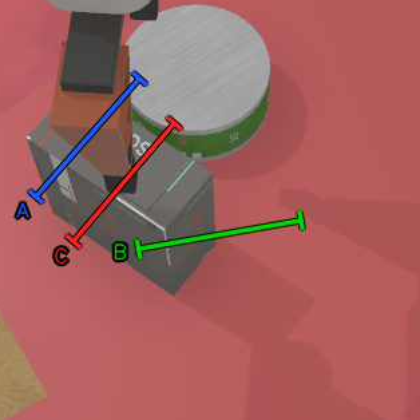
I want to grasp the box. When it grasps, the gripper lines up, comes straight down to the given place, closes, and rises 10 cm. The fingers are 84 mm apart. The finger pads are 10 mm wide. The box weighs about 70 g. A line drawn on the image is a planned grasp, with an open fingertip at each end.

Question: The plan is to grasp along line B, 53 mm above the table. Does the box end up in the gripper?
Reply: No
